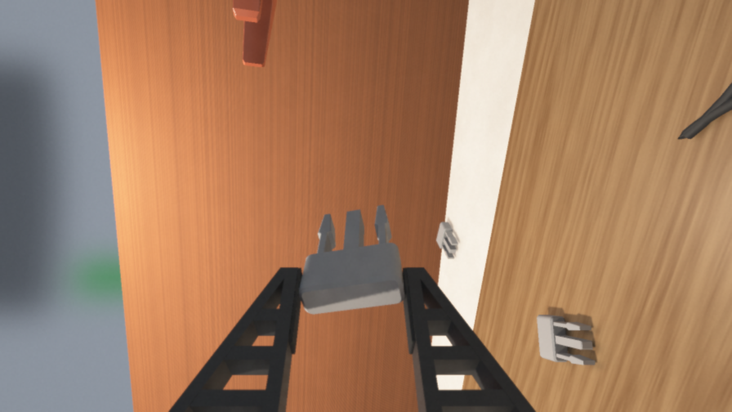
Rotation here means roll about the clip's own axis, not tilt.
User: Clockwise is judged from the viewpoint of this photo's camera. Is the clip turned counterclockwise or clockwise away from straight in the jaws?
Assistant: counterclockwise
